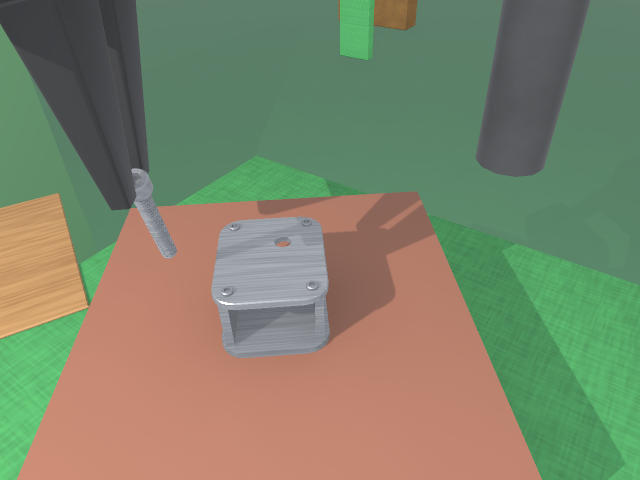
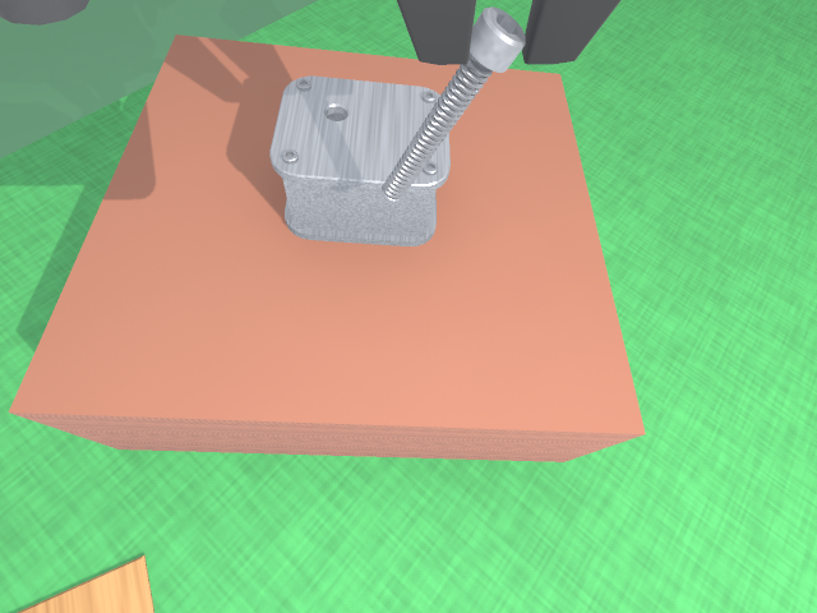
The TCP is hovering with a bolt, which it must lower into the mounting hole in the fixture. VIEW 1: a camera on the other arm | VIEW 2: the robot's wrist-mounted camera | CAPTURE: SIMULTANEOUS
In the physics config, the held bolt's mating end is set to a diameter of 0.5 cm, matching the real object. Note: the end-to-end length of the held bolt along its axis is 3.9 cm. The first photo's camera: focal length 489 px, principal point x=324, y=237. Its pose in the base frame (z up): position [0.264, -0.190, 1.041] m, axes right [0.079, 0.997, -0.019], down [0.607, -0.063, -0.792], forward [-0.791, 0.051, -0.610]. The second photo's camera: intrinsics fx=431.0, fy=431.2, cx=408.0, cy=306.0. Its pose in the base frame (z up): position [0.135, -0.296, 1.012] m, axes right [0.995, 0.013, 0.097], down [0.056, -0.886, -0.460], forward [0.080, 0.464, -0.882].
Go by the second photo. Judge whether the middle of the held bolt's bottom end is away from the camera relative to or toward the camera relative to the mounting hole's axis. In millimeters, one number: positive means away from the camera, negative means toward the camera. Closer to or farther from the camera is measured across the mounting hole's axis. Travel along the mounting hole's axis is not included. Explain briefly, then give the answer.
The second photo: bottom at x=391, y=192, mounting hole at x=336, y=112
The first photo: bottom at x=169, y=252, mounting hole at x=283, y=240
Let g be the gap along the axis, d the offset away from the second photo's camera, and s the offset to the right in the second photo
s ≈ 13.0 mm
In the second photo it looks -15.6 mm out along the axis: 0.78 g + 0.62 d - 0.04 s = -15.6
In the first photo it looks -36.8 mm across the axis (right is positive): 1.0 d + 0.02 s = -36.8
Solving: g = 10.1 mm, d = -37.1 mm
Answer: -37.1

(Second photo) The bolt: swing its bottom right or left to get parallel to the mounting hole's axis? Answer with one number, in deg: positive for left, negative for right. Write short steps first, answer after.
Bottom at x=391, y=192
30 mm back along its center line: x=472, y=74
If it were straight, that would be at x=403, y=56
The difference has a component of 71.0 px right
At about 6.35 px/mm, that's 71.0 / 6.35 = 11.2 mm
Its upper end leans asin(11.2 / 30) = 22° that way, so its bottom points left
Answer: -22
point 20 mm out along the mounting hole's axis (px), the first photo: x=278, y=194
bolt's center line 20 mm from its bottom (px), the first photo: x=152, y=218
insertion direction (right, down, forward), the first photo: [0.02, 0.79, 0.61]
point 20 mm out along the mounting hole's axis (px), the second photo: x=332, y=37
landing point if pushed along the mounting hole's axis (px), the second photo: x=388, y=223
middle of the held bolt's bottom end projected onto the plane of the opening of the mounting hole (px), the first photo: x=175, y=275

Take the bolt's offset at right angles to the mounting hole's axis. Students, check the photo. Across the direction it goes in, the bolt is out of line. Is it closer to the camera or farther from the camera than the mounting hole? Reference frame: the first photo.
Closer

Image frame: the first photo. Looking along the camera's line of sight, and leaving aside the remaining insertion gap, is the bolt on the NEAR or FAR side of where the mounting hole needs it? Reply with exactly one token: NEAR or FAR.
NEAR
